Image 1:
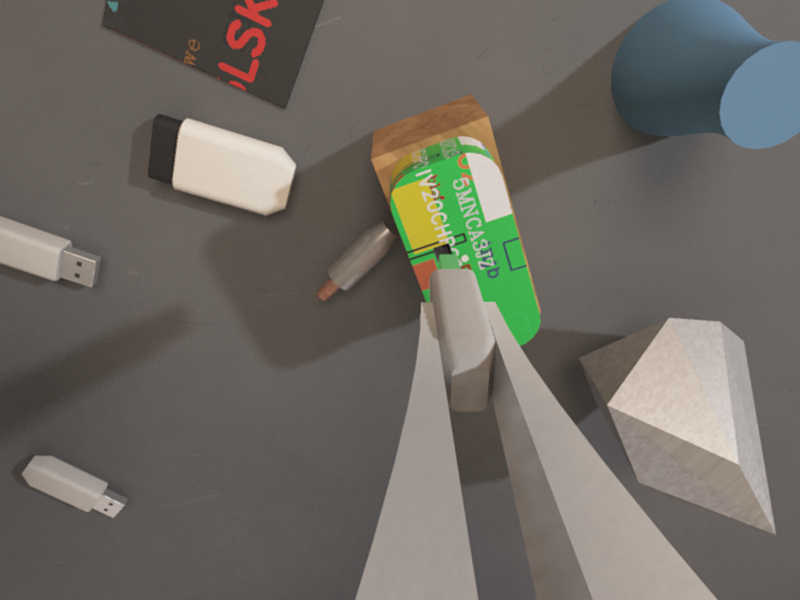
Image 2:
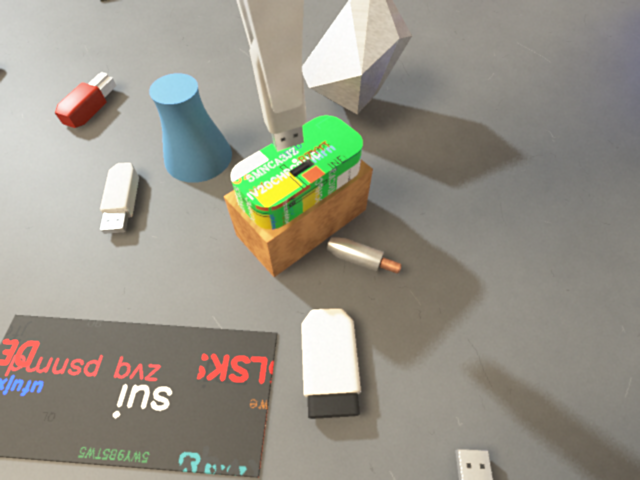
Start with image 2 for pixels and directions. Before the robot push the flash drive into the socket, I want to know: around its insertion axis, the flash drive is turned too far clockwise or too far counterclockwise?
Too far clockwise
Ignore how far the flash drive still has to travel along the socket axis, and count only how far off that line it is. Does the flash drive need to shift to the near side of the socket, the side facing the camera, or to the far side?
far
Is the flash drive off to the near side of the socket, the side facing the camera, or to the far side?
near
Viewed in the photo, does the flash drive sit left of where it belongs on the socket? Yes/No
Yes
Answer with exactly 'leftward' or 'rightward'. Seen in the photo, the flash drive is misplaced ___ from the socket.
leftward
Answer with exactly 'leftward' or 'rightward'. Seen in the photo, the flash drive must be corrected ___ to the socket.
rightward
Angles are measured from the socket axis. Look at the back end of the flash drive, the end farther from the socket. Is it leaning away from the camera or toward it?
Toward it
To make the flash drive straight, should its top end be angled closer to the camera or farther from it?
It should be angled farther from the camera.
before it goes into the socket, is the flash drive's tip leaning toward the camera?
no
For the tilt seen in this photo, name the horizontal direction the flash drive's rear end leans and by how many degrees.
Left, 3°
